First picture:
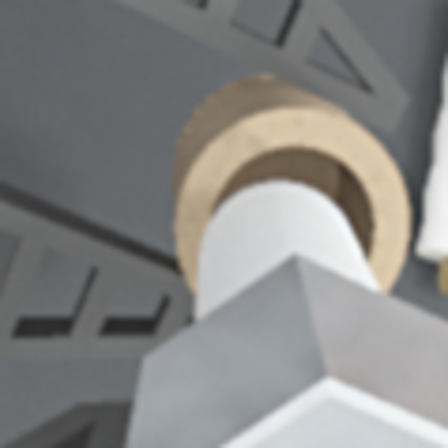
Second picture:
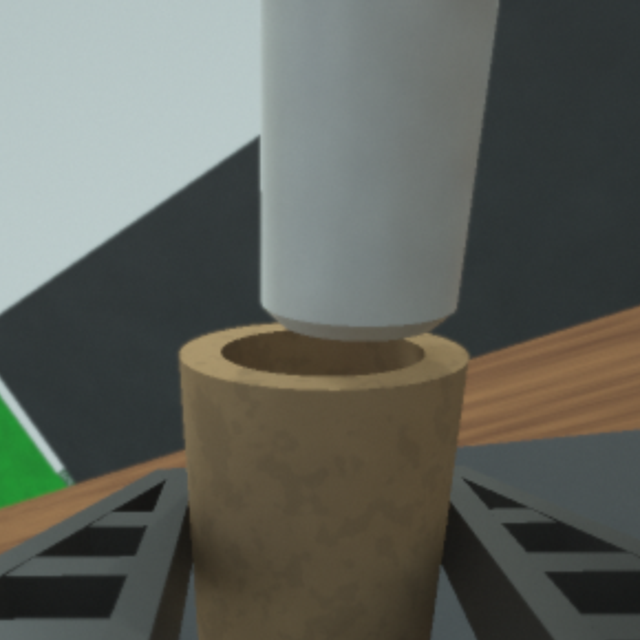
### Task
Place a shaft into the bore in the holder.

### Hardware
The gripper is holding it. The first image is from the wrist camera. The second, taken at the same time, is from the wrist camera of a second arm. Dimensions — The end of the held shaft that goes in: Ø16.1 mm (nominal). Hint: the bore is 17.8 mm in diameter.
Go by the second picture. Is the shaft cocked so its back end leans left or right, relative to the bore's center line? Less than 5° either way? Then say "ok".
ok

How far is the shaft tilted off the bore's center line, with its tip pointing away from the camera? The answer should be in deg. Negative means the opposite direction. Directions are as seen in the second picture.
3
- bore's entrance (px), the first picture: (293, 231)
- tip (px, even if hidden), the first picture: (276, 258)
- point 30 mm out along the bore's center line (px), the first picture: (330, 315)
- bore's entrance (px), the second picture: (321, 349)
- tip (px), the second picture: (356, 320)
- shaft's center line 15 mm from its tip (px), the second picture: (369, 113)
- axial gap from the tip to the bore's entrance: 2.6 mm
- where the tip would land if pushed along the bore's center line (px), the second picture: (354, 351)
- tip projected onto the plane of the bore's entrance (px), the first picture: (274, 252)

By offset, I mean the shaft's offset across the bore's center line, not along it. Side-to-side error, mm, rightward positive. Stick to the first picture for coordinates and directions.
-2.0 mm

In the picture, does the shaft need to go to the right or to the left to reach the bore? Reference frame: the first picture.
It needs to go to the right.
